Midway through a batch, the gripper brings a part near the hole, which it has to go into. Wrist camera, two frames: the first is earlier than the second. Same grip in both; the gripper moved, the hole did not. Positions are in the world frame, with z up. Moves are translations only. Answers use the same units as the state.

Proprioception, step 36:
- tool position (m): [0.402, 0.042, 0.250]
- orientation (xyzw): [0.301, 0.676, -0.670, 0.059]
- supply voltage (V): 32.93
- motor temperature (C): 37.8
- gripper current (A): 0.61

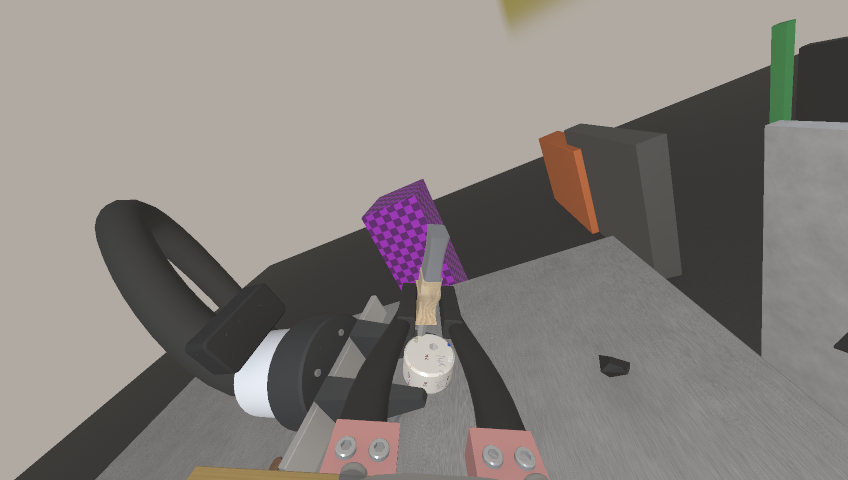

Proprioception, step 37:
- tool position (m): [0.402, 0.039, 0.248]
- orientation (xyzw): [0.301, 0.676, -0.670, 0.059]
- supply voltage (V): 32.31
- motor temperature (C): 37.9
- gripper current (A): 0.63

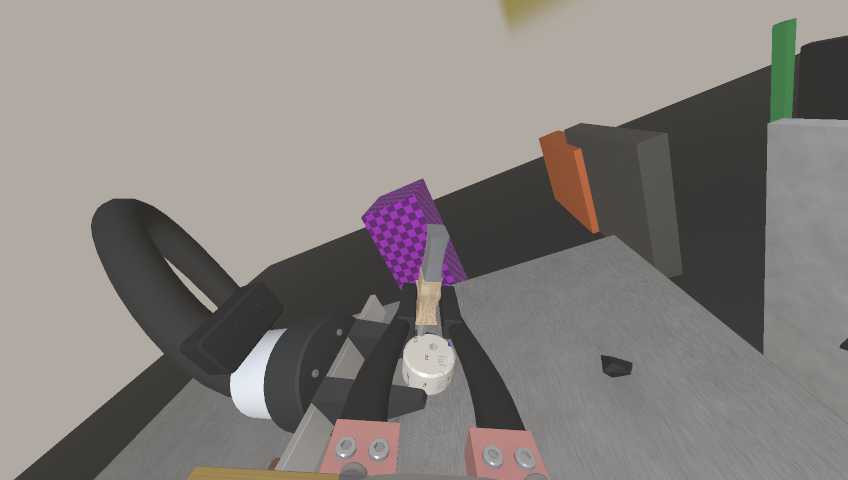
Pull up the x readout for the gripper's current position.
0.402 m
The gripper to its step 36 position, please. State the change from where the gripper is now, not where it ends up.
[0.000, 0.003, 0.002]
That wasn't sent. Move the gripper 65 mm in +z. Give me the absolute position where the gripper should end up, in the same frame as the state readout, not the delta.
[0.402, 0.039, 0.313]
